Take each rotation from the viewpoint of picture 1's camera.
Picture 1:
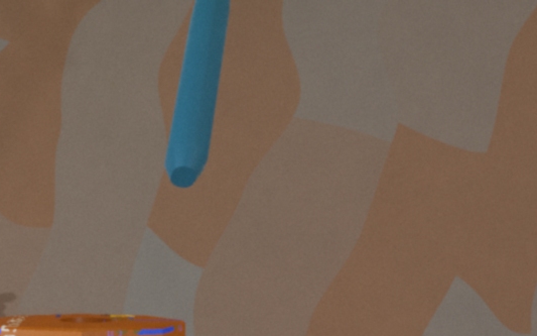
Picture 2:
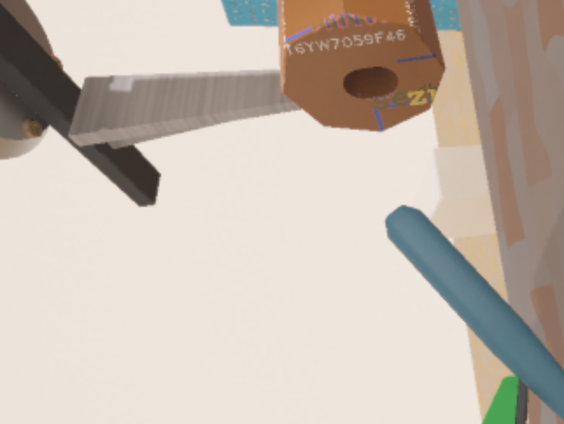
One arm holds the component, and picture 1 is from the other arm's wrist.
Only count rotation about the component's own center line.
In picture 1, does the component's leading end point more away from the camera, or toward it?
toward
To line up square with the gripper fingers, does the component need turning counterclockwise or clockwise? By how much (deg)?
10° clockwise
